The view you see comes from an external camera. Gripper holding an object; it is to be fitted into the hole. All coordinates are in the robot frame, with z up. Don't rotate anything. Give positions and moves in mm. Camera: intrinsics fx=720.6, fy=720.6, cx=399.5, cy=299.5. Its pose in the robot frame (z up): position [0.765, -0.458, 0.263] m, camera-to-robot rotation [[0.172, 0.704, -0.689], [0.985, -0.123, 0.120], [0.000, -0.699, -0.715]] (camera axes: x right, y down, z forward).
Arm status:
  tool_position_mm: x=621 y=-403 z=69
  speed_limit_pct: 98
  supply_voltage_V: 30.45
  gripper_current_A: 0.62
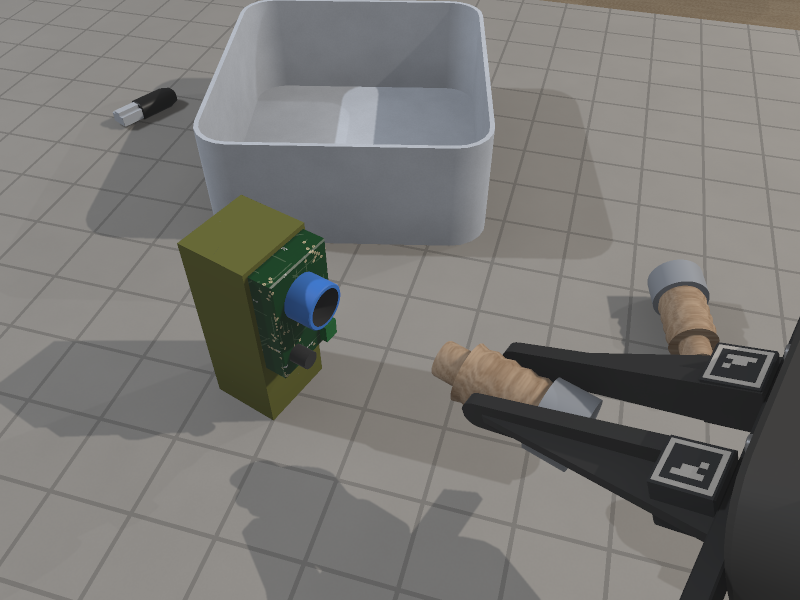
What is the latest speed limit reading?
98%
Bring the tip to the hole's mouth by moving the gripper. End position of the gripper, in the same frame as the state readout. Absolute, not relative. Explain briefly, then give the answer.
Now at x=621 y=-403 z=69
Move by x=-30 y=-38 z=2
x: 621 - 30 = 591
y: -403 - 38 = -441
z: 69 + 2 = 71
Final answer: x=591 y=-441 z=71
